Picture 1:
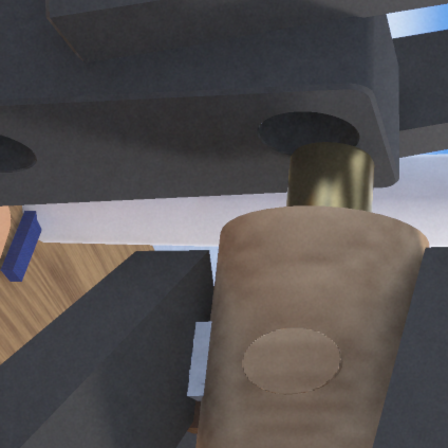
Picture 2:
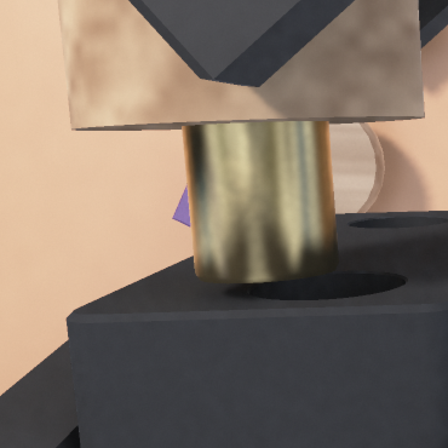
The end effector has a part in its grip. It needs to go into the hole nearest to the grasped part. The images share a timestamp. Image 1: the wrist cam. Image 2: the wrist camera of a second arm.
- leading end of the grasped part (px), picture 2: [268, 273]
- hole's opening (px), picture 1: [309, 135]
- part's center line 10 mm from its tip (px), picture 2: [260, 164]
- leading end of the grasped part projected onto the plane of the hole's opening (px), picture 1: [333, 149]
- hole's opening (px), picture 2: [328, 284]
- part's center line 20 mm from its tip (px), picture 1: [324, 285]
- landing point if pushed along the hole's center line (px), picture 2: [270, 291]
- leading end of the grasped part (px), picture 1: [332, 159]
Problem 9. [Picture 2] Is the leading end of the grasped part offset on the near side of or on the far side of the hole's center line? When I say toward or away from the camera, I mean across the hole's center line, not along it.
near side
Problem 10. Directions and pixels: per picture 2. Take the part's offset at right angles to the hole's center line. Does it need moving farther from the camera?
Yes.
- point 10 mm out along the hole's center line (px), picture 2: [321, 178]
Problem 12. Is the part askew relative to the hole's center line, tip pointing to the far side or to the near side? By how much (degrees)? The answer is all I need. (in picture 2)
2 degrees to the near side
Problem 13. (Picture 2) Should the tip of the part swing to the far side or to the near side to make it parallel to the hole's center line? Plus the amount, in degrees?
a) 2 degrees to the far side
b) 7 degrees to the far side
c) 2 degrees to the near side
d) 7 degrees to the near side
a
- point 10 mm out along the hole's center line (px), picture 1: [306, 198]
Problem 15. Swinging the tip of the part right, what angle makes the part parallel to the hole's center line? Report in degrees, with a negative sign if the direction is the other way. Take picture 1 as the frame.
-2
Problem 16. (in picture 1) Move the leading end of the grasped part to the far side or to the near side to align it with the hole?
near side
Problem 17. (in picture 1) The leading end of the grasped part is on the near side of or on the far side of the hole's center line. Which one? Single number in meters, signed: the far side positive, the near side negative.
0.0041
